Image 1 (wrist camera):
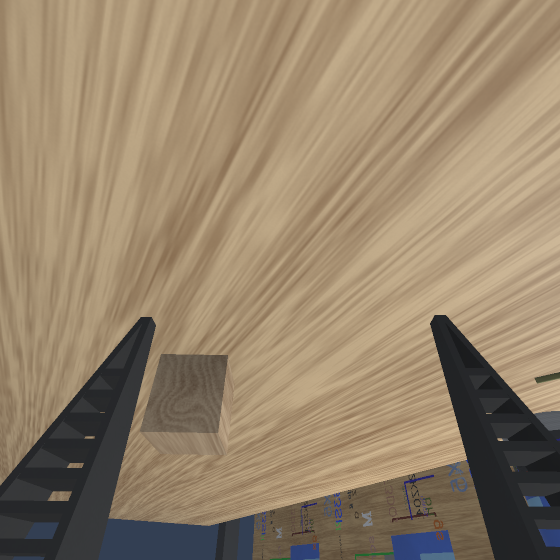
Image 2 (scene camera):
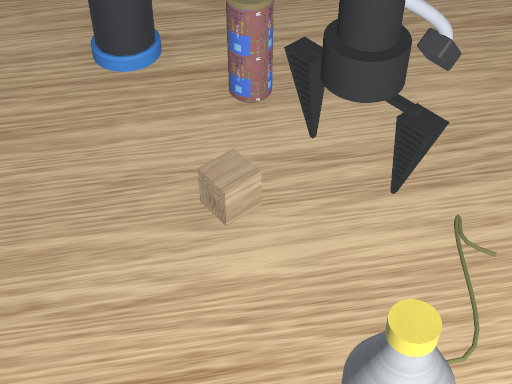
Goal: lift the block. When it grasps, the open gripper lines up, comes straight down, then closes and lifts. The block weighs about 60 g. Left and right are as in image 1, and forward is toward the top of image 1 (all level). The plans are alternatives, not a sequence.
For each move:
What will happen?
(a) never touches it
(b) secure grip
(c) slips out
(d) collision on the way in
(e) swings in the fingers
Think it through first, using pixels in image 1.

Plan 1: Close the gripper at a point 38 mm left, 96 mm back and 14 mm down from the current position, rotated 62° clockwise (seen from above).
Open fingertips: (165, 350) and (270, 416)
Their height above the table: 20 mm
Way in: clear.
The fingers overlap it by 29 mm from their tips.
They meet a corner or a slope.
That's too steep for friction to hold.
Answer: c

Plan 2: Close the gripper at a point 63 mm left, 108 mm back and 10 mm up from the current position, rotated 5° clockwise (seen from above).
Open fingertips: (93, 430) and (272, 436)
Their height above the table: 44 mm
Way in: clear.
The fingers overlap it by 5 mm from their tips.
Width at the pads: 44 mm
Once gripped, the pads press on it head-on.
Weight: about 60 g
Center of mass: (194, 404), 5 mm horizontally from the middle of where it's gripped
The pads can hold that.
Answer: b

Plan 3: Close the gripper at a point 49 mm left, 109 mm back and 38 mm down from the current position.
Open fingertips: (142, 363) and (294, 363)
Their height above the table: -4 mm
Way in: a finger hits the table at (136, 369).
Answer: d

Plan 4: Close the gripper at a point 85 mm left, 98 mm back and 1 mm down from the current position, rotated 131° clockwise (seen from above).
Open fingertips: (118, 429) and (191, 378)
Their height above the table: 33 mm
Way in: clear.
The fingers overlap it by 16 mm from their tips.
They meet a corner or a slope.
That's too steep for friction to hold.
Answer: c

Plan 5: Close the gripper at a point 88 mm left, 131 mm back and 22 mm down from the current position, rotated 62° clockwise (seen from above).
Open fingertips: (103, 365) and (212, 419)
Their height above the table: 12 mm
Way in: clear.
The fingers overlap it by 37 mm from their tips.
They meet a corner or a slope.
That's too steep for friction to hold.
Answer: c

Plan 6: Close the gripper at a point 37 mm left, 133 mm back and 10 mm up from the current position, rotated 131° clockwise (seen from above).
Open fingertips: (192, 460) and (283, 424)
Their height above the table: 44 mm
Way in: clear.
The fingers overlap it by 5 mm from their tips.
They meet a corner or a slope.
That's too steep for friction to hold.
Answer: c
